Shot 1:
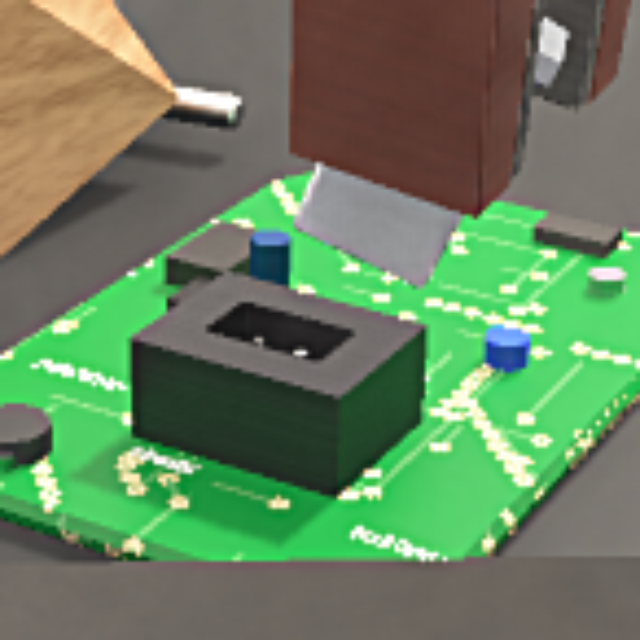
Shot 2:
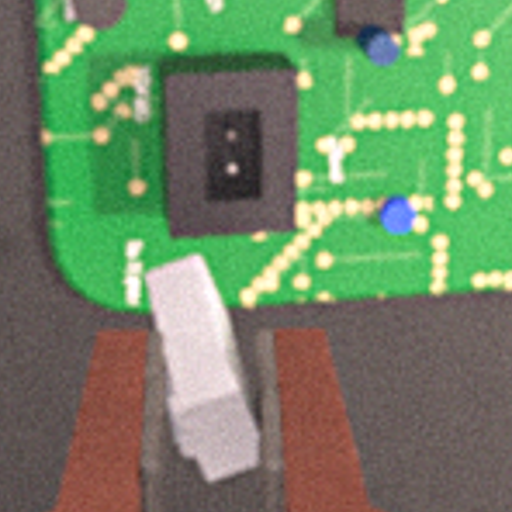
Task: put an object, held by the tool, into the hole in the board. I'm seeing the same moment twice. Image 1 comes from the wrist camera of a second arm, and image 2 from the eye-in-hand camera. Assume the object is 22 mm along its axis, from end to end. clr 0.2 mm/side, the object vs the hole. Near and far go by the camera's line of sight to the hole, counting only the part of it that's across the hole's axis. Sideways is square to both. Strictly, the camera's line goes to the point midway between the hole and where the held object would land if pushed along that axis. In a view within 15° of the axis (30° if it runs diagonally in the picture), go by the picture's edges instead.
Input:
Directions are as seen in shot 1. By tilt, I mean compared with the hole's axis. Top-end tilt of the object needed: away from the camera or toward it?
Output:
The top end needs tilting 8.2° away from the camera.
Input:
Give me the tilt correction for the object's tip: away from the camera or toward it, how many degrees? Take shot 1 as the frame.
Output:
Toward the camera, 8.2°
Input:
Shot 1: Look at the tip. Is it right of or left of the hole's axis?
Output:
right
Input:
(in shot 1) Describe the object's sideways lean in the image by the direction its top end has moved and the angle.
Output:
Right, 22.0°
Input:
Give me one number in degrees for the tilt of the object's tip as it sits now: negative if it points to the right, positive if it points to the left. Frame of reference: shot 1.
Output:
+22.0°
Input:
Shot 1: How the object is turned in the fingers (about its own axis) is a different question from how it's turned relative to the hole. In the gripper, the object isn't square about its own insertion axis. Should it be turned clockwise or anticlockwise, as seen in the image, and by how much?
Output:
clockwise, 16.5°
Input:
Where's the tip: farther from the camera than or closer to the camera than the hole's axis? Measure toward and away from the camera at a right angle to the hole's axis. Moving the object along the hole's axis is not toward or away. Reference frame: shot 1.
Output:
closer
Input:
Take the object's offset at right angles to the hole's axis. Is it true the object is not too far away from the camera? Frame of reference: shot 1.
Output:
Yes
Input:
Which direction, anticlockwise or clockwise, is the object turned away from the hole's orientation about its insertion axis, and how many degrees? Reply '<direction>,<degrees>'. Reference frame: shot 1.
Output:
anticlockwise,19.9
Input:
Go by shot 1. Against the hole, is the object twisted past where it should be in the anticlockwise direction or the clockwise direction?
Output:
anticlockwise
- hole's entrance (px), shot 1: (280, 331)
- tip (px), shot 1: (363, 241)
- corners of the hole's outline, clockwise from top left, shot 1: (201, 330), (243, 300), (358, 331), (319, 363)
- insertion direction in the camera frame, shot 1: [-0.03, 0.85, 0.53]
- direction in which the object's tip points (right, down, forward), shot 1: [-0.40, 0.70, 0.59]
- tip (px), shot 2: (185, 293)
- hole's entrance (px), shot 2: (233, 155)
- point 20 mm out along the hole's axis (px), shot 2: (260, 207)
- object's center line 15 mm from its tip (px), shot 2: (210, 389)
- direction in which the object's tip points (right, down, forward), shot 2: [-0.19, -0.69, 0.69]
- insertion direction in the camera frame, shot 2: [-0.14, -0.36, 0.92]
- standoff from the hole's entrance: 14 mm
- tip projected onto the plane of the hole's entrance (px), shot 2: (172, 251)
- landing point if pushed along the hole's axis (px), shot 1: (358, 401)
